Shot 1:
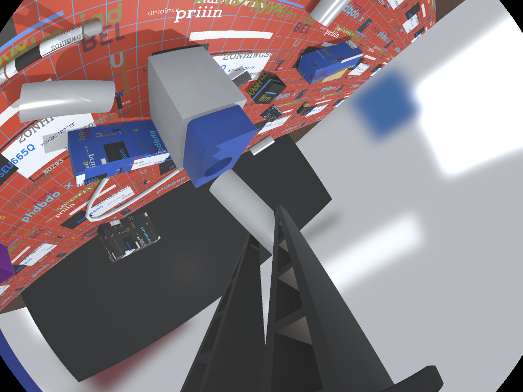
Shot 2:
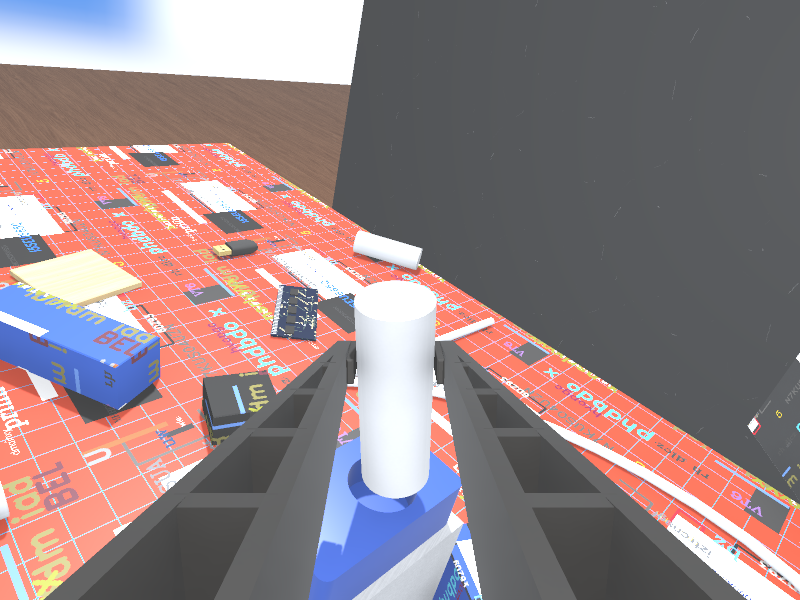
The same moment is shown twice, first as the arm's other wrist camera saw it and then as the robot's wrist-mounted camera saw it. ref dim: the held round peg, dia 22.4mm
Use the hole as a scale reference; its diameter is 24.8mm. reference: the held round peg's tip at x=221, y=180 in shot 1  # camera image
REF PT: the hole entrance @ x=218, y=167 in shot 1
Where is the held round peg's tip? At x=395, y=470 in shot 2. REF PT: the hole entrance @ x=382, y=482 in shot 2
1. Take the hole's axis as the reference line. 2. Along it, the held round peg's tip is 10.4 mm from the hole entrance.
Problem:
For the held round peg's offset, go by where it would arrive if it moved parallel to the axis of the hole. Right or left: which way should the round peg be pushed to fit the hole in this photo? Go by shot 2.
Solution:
It should be pushed to the left.
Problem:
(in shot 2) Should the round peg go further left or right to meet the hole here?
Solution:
left
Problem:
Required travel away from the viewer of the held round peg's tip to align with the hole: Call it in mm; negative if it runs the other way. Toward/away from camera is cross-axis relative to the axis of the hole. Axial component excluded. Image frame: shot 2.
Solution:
3.3
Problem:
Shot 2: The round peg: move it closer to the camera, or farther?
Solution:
Farther
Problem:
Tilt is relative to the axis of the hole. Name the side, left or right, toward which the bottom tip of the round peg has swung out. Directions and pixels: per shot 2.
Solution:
right
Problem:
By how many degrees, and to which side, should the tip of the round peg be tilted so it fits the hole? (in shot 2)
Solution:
11° to the left
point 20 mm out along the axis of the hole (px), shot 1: x=232, y=189
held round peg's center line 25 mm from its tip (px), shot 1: x=245, y=205
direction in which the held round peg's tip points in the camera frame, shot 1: [-0.71, -0.70, 0.07]
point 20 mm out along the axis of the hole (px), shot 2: x=394, y=440
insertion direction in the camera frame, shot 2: [-0.20, 0.85, 0.49]
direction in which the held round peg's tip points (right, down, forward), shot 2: [0.00, 0.86, 0.50]
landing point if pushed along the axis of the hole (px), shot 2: x=389, y=492
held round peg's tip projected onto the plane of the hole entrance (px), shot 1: x=213, y=169
